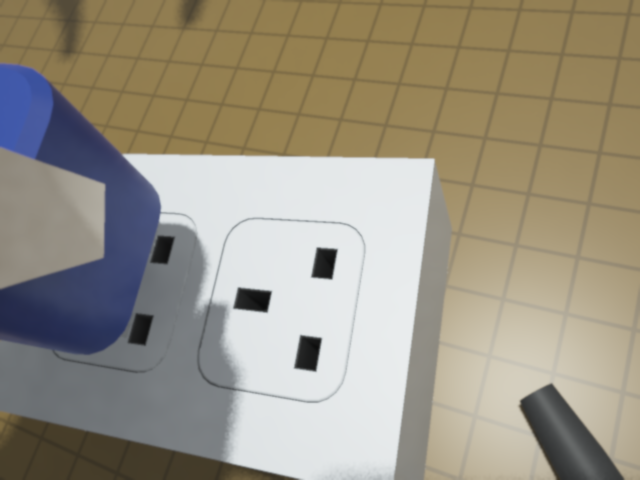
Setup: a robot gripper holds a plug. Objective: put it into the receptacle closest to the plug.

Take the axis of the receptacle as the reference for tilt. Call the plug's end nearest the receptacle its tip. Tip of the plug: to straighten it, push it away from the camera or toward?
Toward
